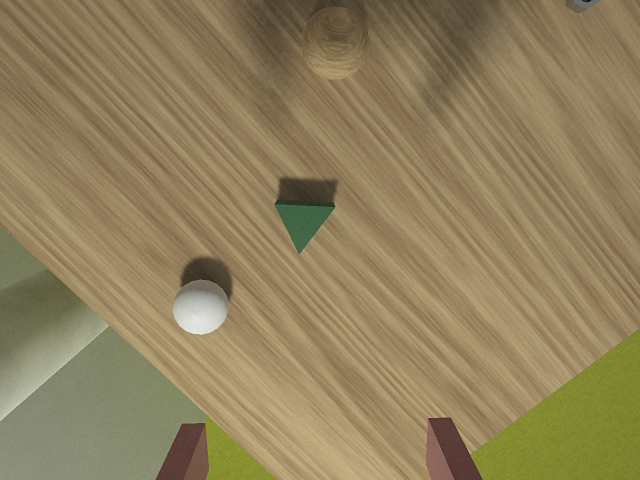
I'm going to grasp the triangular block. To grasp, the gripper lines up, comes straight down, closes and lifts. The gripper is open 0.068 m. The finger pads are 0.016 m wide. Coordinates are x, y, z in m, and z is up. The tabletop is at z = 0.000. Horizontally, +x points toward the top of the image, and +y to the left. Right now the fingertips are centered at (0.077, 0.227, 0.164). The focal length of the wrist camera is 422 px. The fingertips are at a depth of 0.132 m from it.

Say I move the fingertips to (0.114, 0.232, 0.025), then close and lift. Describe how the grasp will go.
A finger catches its edge, and pushes it aside.

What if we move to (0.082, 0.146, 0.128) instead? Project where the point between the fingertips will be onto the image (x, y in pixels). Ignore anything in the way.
(521, 365)

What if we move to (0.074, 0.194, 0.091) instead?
(383, 343)

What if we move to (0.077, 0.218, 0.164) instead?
(344, 441)
